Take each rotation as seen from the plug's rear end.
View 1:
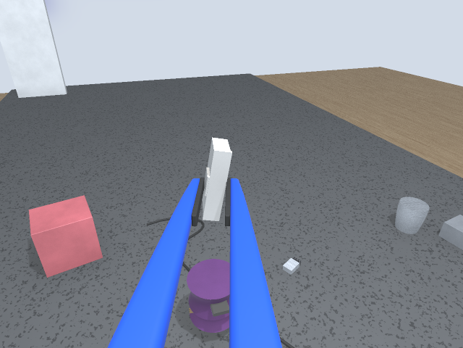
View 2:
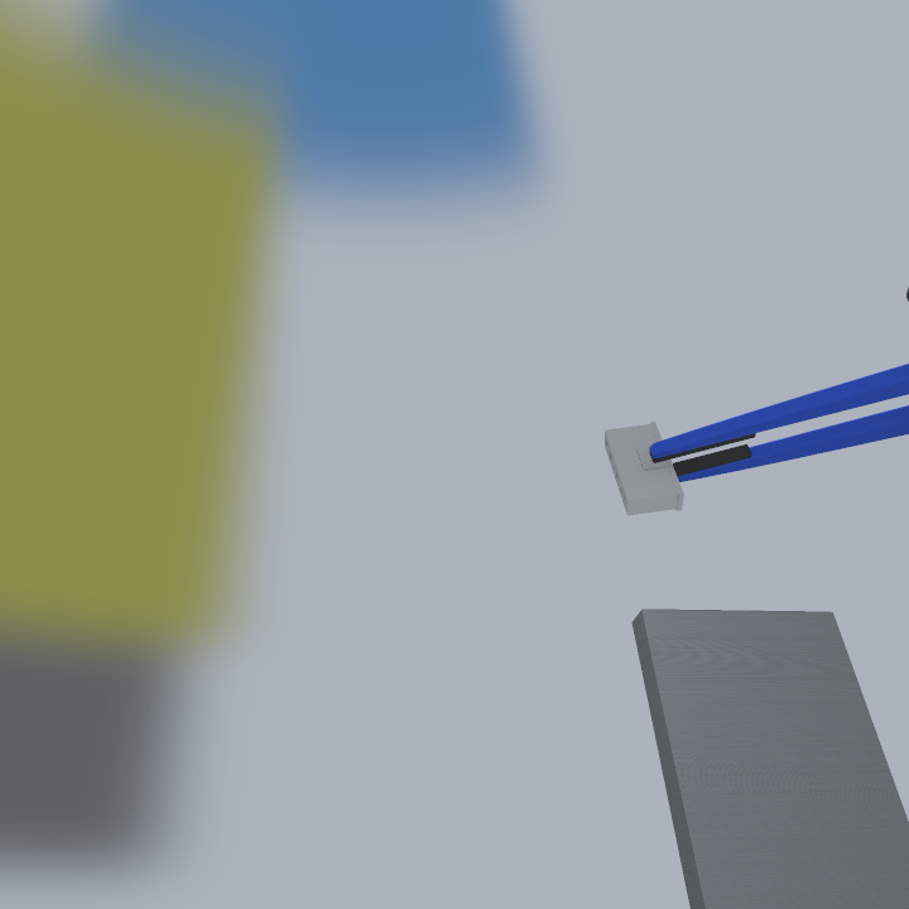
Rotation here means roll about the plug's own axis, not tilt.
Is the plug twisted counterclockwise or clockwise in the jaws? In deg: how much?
10° clockwise
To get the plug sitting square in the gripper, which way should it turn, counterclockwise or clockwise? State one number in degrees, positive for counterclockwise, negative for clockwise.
+10
